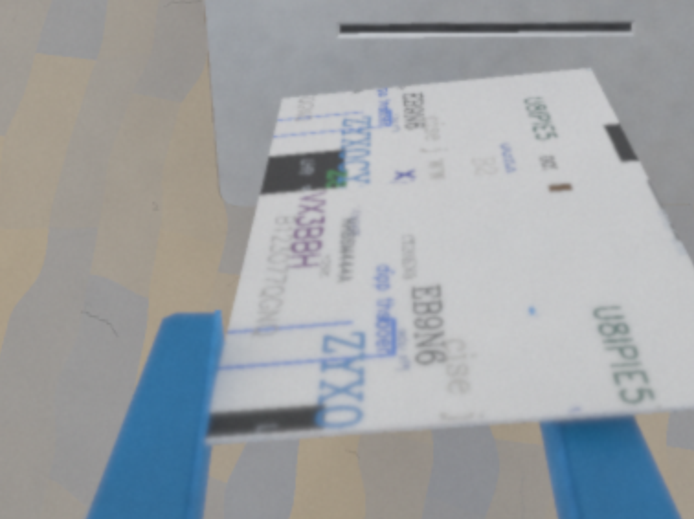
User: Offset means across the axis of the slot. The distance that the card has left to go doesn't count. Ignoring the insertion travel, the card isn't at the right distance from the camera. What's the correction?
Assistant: Bring it closer to the camera.
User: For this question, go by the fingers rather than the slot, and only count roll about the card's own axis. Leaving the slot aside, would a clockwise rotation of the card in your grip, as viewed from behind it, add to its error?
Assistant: No
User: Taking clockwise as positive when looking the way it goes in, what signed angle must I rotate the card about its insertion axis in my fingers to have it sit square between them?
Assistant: 6.5°
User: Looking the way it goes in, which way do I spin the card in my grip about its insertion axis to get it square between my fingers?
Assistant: Clockwise
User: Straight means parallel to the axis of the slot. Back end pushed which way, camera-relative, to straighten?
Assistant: Away from the camera.
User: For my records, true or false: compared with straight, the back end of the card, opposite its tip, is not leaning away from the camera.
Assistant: True
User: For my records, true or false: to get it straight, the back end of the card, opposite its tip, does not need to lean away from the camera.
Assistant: False
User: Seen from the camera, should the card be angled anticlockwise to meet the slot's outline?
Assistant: No
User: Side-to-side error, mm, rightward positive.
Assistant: -11.1 mm
